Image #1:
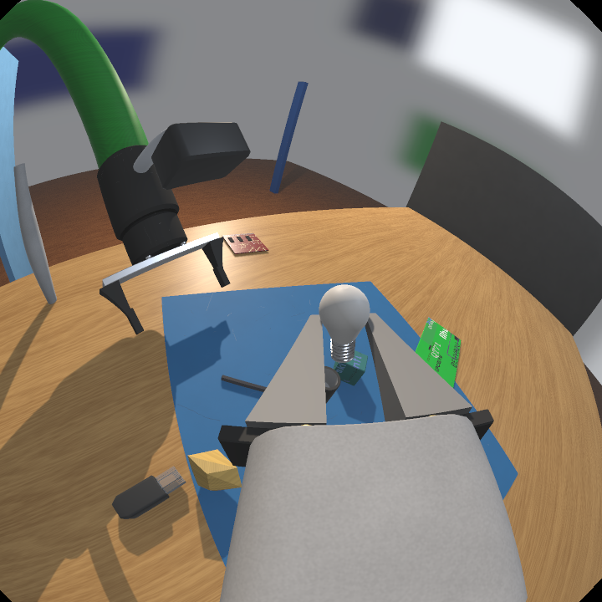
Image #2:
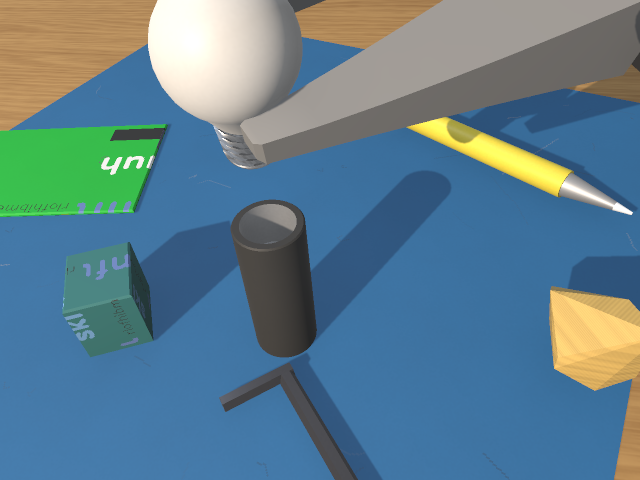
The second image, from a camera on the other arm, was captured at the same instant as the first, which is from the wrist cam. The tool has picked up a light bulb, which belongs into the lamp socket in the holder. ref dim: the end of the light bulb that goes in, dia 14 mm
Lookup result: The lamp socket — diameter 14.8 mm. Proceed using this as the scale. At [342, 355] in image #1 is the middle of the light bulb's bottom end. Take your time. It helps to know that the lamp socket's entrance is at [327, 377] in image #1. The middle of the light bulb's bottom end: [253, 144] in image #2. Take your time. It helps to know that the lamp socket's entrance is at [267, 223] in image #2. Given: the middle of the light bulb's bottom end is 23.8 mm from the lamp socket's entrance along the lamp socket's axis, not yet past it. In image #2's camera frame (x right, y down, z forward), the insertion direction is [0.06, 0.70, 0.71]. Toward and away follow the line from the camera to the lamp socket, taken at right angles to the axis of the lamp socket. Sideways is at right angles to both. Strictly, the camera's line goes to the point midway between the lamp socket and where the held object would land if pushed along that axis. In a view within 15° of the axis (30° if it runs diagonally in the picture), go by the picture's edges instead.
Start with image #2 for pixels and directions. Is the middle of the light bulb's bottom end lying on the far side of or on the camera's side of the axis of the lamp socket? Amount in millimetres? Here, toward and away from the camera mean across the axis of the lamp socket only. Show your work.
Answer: Image #2: bottom at [253, 144], lamp socket at [267, 223]
Image #1: bottom at [342, 355], lamp socket at [327, 377]
Let g be the gap along the axis, d the offset away from image #2's camera, and s the offset to the right in image #2
s ≈ -0.2 mm
In image #2 it looks 18.0 mm out along the axis: 0.74 g + 0.68 d = 18.0
In image #1 it looks 0.7 mm across the axis (right is positive): 1.0 d + 0.09 s = 0.7
Solving: g = 23.7 mm, d = 0.7 mm
=> 0.7 mm to the far side
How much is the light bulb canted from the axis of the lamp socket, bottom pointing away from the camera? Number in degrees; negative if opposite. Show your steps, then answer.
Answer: If it were straight, the light bulb would be seen about 56° from end-on
It's seen about 34° from end-on
Its top leans 56 - 34 = 22° towards the camera, so its bottom points away from the camera
=> 22
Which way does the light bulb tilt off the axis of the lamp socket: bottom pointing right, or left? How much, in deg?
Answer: 3° right
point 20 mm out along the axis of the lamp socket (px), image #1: [338, 359]
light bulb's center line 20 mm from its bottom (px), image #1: [343, 326]
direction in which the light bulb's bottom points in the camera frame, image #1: [0.07, 0.88, 0.48]
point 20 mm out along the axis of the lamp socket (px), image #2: [256, 159]
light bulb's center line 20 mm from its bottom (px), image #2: [237, 85]
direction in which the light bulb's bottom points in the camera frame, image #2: [0.04, 0.39, 0.92]
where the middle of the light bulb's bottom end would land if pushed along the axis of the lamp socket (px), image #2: [266, 221]
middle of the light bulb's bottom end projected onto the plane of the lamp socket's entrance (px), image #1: [328, 378]
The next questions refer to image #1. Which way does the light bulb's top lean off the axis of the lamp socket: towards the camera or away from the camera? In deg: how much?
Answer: 1° away
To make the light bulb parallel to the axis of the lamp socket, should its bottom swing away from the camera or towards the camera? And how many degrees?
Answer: 1° away
